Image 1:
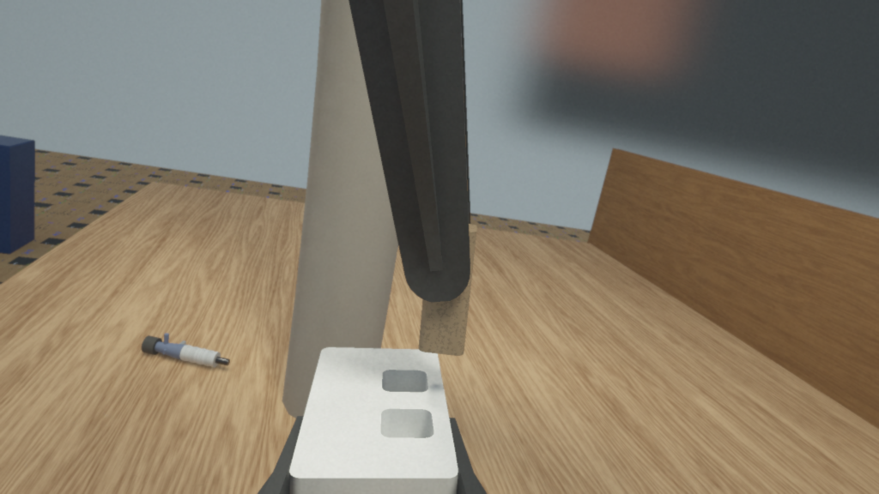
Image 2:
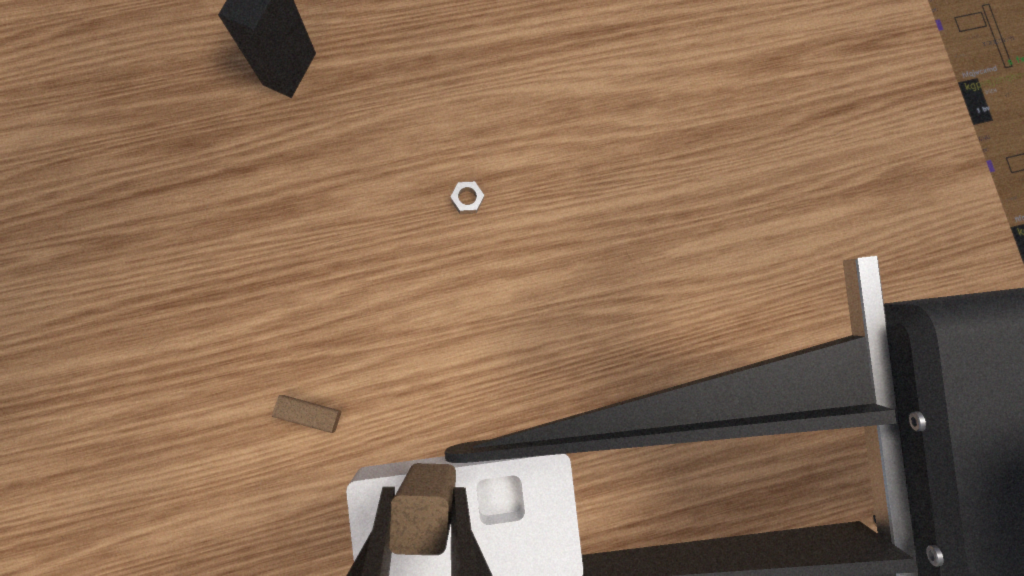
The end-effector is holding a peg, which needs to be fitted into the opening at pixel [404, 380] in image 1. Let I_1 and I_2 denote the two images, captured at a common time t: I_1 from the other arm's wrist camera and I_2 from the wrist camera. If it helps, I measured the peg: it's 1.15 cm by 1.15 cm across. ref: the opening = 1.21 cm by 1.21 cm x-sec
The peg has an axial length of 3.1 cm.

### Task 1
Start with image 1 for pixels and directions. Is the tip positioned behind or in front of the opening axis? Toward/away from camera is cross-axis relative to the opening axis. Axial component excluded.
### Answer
in front

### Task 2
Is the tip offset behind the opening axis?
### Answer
no

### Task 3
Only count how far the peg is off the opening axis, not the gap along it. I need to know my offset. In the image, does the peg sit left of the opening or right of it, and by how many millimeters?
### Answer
Right of it, 9.2 mm

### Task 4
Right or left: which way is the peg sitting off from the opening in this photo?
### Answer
right

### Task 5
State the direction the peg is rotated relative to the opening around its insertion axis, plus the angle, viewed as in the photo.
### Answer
clockwise, 9.0°

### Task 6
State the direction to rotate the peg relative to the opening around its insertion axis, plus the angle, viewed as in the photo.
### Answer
counterclockwise, 9.0°

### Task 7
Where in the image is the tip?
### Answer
[442, 345]

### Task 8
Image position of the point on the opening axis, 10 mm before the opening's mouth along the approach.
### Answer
[406, 346]

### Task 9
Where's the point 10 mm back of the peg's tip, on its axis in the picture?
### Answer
[445, 308]

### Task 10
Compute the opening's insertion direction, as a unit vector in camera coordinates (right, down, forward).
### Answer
[-0.06, 0.96, 0.26]

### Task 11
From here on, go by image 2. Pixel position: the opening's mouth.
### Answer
[424, 510]

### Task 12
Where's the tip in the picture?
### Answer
[432, 487]

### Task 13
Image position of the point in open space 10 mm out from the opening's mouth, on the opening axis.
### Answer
[422, 522]

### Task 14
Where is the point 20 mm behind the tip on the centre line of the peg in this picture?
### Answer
[424, 509]

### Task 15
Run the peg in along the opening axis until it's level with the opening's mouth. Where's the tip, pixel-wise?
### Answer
[433, 475]

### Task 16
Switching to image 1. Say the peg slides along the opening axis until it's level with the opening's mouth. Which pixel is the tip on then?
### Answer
[439, 387]

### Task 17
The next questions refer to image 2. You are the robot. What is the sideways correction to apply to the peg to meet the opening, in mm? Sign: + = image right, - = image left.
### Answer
-0.9 mm

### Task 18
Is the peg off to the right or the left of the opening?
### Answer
It's off to the right.
